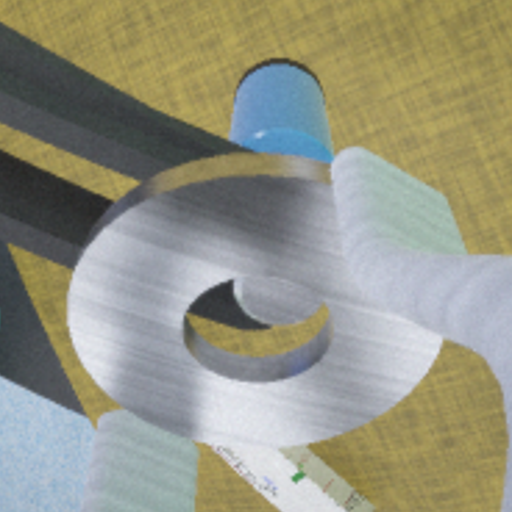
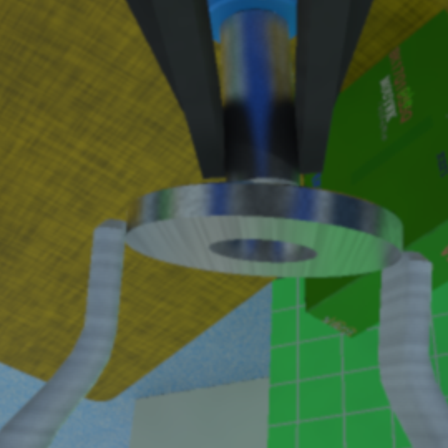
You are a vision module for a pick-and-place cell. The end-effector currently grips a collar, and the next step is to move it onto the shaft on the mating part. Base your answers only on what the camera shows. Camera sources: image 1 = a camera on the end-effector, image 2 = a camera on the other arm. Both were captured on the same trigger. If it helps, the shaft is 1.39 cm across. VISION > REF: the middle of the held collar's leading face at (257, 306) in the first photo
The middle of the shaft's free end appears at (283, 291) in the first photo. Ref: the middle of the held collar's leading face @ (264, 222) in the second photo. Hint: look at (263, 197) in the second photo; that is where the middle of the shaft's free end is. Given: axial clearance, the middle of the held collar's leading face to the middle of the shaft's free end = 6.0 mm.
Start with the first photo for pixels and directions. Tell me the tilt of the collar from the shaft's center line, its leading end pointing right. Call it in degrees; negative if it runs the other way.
-1

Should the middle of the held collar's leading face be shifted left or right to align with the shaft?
Right

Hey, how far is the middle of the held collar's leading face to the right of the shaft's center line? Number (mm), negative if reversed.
-3.4

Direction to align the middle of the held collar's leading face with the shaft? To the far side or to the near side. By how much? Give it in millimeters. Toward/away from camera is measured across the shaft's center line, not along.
1.3 mm to the far side

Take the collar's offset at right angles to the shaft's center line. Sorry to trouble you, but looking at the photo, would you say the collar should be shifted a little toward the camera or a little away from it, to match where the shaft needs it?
away

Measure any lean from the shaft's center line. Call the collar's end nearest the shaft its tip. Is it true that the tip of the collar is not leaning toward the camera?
No

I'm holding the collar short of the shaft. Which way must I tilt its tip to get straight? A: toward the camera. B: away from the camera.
B
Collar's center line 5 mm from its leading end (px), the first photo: (257, 331)
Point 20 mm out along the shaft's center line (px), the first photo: (284, 378)
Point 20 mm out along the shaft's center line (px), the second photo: (268, 304)
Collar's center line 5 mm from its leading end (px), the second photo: (263, 249)
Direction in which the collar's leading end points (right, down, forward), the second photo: [0.07, -0.99, 0.16]
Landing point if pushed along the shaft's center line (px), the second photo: (263, 190)
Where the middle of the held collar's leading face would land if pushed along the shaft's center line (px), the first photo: (258, 283)
